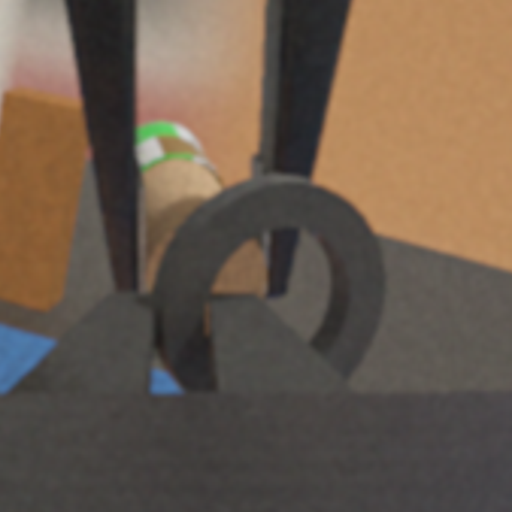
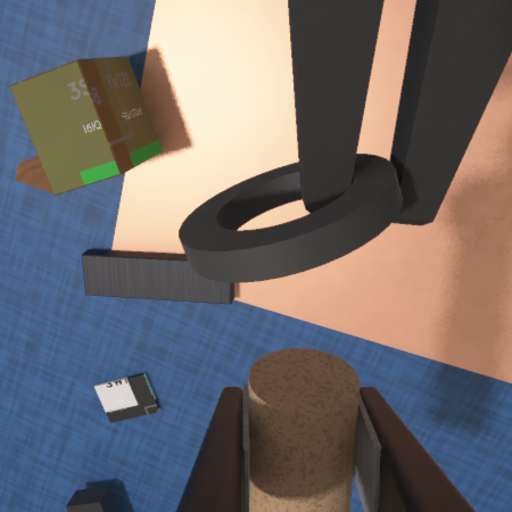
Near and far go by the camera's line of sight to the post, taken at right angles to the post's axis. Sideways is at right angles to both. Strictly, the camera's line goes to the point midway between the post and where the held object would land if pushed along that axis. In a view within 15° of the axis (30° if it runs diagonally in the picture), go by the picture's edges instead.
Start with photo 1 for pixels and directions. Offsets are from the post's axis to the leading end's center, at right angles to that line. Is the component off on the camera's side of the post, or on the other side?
the camera's side
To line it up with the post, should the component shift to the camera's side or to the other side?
the other side
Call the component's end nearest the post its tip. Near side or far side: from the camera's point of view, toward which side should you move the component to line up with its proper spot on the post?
Far side
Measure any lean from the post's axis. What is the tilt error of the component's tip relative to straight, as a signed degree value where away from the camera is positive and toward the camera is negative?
-8°
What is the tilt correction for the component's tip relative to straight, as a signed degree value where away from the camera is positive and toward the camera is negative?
+8°
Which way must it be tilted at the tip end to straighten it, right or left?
right
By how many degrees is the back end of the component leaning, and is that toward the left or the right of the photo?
17°, toward the right.
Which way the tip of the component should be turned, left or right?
It should be turned to the right.
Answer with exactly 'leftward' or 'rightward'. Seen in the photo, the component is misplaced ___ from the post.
rightward
